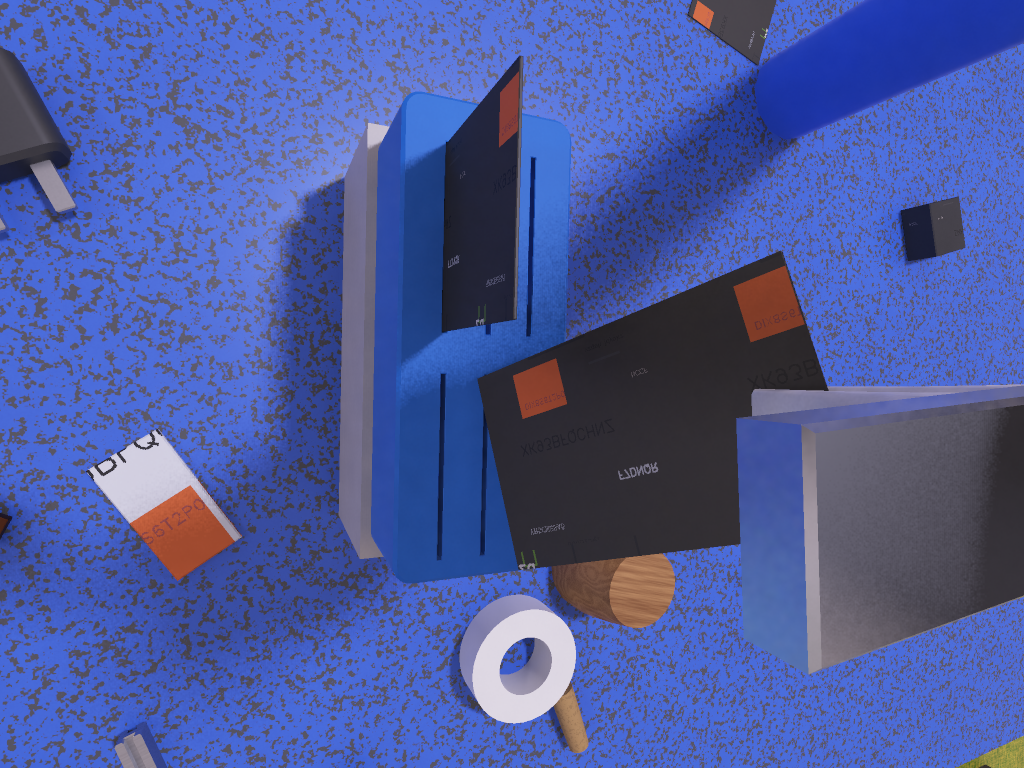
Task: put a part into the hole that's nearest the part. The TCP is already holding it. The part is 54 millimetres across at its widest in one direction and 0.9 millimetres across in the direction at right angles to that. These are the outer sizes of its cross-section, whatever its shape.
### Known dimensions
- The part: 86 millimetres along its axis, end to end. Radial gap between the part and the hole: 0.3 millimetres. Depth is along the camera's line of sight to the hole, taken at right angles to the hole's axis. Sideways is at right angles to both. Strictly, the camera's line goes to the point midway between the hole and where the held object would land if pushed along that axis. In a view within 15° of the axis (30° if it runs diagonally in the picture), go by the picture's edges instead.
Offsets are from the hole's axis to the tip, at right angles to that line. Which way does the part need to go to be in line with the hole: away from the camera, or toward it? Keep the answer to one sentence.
It needs to go away from the camera.
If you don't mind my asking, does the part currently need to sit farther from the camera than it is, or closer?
farther
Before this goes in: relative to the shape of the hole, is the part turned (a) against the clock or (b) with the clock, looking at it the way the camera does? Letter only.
a
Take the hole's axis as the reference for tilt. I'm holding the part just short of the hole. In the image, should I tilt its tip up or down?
Up
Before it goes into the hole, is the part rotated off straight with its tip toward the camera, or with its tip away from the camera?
It's rotated with its tip toward the camera.
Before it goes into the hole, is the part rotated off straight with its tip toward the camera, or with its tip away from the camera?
It's rotated with its tip toward the camera.
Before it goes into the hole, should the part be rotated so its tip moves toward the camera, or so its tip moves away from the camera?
It should be rotated so its tip moves away from the camera.
